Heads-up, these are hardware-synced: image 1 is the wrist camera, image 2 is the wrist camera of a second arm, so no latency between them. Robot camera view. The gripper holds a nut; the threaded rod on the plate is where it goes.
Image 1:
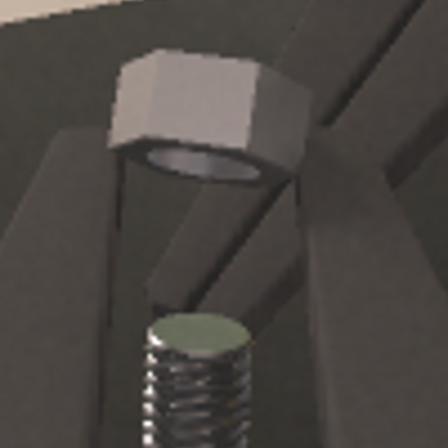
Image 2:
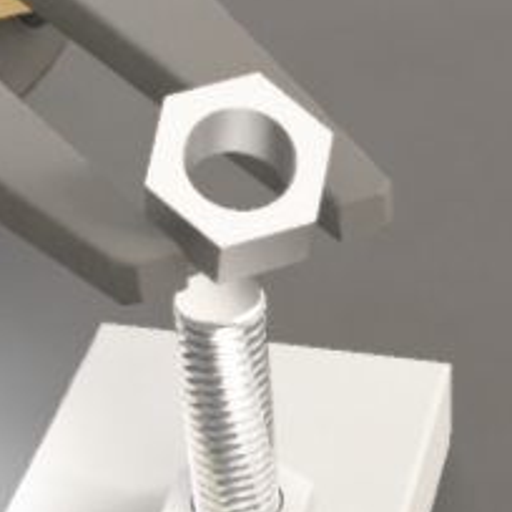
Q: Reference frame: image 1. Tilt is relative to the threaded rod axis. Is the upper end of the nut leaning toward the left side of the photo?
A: No
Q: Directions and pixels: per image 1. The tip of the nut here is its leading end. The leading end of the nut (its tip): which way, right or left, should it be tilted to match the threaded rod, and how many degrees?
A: Right, 6°
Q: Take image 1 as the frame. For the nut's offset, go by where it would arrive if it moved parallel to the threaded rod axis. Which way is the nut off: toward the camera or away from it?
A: Away from the camera, 5.4 mm.
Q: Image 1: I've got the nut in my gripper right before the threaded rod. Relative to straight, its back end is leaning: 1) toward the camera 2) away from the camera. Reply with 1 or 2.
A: 2
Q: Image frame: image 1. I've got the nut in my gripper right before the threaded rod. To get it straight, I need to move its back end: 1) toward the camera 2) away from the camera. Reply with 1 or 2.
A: 1
